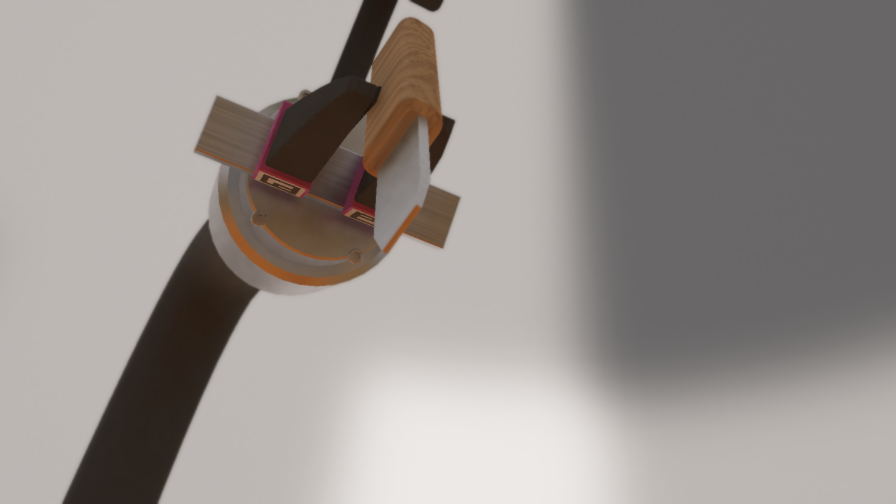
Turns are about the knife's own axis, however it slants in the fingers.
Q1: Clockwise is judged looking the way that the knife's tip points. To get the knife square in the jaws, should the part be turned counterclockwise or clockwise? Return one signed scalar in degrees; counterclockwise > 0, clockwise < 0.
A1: -8.6
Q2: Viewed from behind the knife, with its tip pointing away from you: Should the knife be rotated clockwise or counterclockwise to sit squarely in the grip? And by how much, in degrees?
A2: Clockwise, 8.6 degrees
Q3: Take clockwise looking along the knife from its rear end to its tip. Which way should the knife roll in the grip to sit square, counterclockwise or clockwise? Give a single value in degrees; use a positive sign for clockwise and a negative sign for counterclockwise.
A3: +8.6
